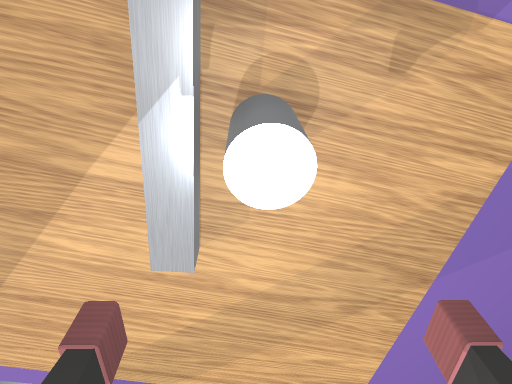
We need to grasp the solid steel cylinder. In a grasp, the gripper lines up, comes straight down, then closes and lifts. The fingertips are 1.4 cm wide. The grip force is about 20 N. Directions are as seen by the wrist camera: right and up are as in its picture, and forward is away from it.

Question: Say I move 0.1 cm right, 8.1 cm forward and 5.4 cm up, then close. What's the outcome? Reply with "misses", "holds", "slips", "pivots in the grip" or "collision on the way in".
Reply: holds
